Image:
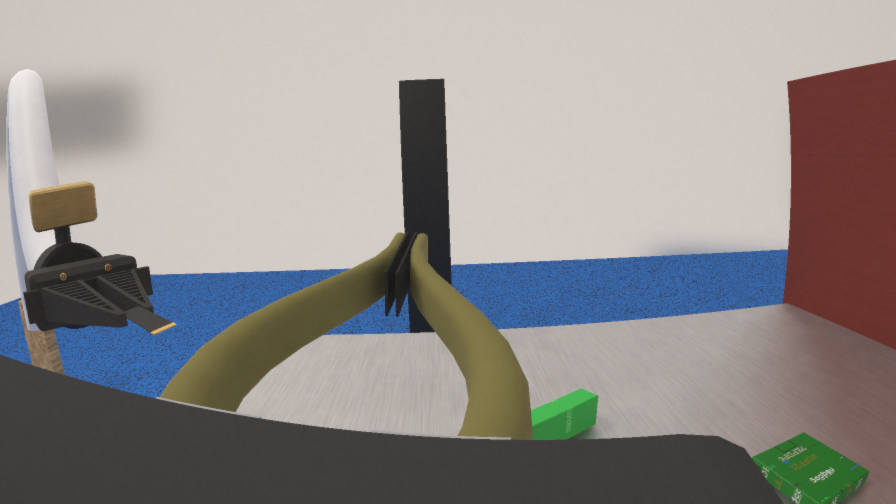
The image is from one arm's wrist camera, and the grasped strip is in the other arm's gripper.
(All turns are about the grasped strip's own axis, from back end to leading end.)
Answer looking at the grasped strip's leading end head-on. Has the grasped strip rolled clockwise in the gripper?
no
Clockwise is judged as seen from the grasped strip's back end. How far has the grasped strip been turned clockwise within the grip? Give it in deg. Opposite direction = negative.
8
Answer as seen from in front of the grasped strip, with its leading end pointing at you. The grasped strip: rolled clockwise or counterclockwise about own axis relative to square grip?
counterclockwise
